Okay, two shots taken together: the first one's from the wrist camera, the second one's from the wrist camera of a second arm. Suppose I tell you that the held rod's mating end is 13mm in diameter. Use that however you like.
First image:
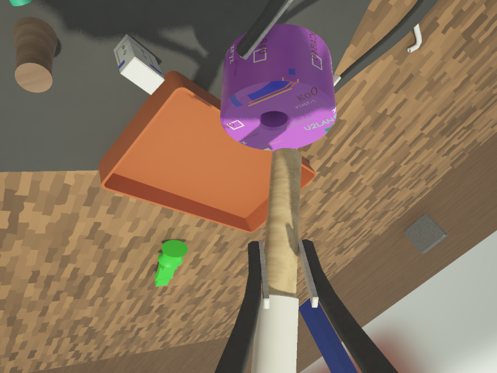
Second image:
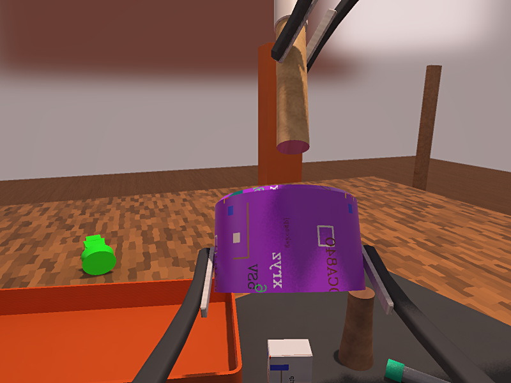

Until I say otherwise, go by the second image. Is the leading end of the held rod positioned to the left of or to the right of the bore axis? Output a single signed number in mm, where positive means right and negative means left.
1.7
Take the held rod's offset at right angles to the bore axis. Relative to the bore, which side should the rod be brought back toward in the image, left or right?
Left
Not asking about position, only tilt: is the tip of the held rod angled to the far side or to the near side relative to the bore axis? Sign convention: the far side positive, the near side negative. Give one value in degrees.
-4
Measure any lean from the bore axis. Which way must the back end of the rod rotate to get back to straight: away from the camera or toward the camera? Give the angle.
Toward the camera, 4°
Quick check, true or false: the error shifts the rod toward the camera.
True
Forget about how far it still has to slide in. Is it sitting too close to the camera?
Yes
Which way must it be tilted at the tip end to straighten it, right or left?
right
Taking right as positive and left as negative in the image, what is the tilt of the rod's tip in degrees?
-2°
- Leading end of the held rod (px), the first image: (286, 155)
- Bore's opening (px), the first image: (273, 121)
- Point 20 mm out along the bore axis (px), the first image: (273, 158)
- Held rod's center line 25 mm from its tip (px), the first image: (283, 209)
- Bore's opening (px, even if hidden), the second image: (291, 202)
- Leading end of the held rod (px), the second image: (293, 147)
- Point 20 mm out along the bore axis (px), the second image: (289, 155)
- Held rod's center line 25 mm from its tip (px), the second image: (291, 93)
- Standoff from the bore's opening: 20.9 mm
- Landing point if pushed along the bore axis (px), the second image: (295, 198)
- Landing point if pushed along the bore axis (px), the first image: (285, 115)
